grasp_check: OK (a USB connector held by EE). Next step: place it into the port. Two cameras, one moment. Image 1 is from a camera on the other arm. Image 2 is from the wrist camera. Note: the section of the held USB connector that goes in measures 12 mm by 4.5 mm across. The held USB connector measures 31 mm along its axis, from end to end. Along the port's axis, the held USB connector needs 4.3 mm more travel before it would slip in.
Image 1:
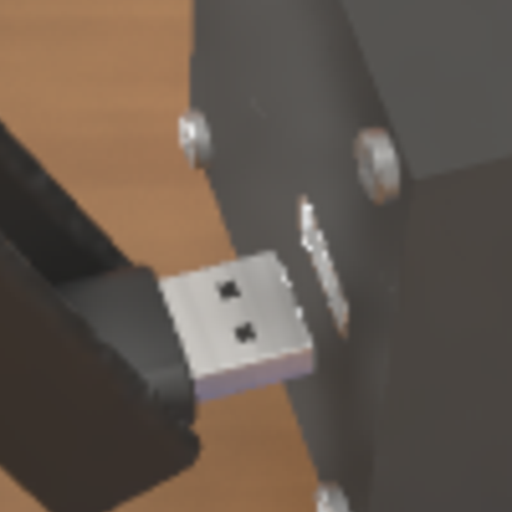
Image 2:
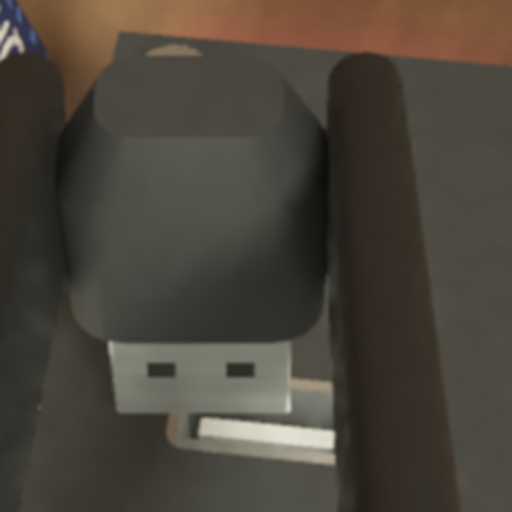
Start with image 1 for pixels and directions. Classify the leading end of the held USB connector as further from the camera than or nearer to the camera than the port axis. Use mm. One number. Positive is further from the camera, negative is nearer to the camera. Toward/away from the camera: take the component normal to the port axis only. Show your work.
Image 1: tip at [294, 311], port at [323, 265]
Image 2: tip at [204, 386], port at [267, 416]
Let g be the gap along the axis, d the offset away from image 1's camera, and s the offset downward in image 1
s ≈ 3.5 mm
In image 1 it looks 3.6 mm out along the axis: 0.98 g + 0.21 d = 3.6
In image 2 it looks -4.4 mm across the axis (right is positive): 0.61 d - 0.8 s = -4.4
Solving: g = 4.2 mm, d = -2.6 mm
=> -2.6
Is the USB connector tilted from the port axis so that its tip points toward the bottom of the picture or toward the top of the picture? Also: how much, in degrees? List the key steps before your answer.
Tip at [294, 311]
10 mm back along its center line: [193, 337]
If it were straight, that would be at [193, 336]
The difference has a component of 0.7 px toward the bottom of the picture
At about 10.65 px/mm, that's 0.7 / 10.65 = 0.1 mm
Its back end leans asin(0.1 / 10) = 1° that way, so its tip points toward the top of the picture
=> 1 degree up
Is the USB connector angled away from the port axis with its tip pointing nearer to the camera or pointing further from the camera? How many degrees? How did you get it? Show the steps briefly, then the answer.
If it were straight, the USB connector would be seen about 79° from end-on
It's seen about 80° from end-on
Its back end leans 80 - 79 = 1° further from the camera, so its tip points nearer to the camera
=> 1 degree nearer
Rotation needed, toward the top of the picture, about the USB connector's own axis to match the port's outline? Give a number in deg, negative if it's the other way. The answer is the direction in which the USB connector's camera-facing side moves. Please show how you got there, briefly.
Across its tip, its midline runs from [275, 263] to [314, 359]
Matched to the port, that would run from [275, 259] to [314, 364]
So it's rolled about 7° toward the top of the picture
=> -7
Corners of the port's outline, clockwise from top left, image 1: [304, 198], [345, 306], [342, 333], [301, 226]
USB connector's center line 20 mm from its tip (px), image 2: [195, 214]
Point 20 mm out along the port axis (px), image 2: [265, 257]
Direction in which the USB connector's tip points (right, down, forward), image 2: [0.00, 0.65, 0.76]
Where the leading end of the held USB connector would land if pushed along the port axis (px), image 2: [206, 418]
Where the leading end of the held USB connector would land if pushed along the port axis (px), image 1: [338, 300]
